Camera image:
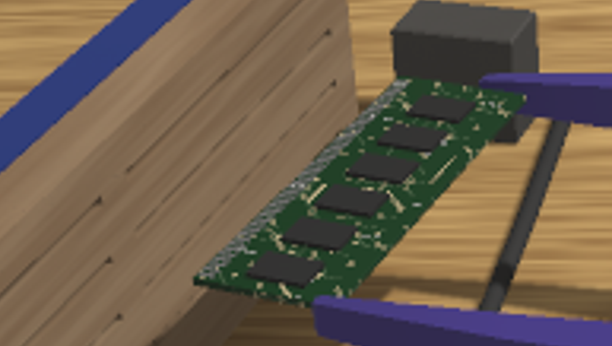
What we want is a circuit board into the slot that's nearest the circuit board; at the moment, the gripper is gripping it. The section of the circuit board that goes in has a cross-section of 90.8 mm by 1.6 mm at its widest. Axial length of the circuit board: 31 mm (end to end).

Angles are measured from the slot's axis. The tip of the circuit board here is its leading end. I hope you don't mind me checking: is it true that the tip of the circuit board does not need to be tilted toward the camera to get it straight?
No

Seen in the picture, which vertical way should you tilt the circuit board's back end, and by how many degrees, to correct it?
Up, 2°

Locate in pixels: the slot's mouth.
(247, 179)

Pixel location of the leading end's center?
(303, 172)

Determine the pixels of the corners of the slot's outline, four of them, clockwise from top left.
(332, 82), (333, 90), (149, 290), (147, 281)

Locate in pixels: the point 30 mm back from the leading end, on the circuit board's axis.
(433, 195)

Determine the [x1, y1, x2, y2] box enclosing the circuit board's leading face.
[197, 79, 395, 279]

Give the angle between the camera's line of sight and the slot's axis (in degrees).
64°

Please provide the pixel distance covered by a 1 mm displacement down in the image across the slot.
4.8

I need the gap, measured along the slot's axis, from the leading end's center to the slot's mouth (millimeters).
13.5 mm

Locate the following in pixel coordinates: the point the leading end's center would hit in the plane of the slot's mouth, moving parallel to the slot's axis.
(245, 164)

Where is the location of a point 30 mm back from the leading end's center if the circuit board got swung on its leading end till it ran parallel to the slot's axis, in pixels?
(437, 191)
